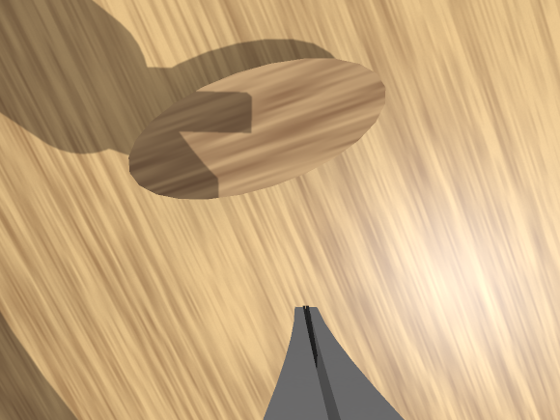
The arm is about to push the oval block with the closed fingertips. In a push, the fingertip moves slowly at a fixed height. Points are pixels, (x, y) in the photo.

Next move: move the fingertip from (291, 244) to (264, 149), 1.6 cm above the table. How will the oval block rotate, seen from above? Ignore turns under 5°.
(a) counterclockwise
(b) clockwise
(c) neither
c

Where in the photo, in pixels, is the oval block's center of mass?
(256, 130)

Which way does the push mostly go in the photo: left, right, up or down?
up
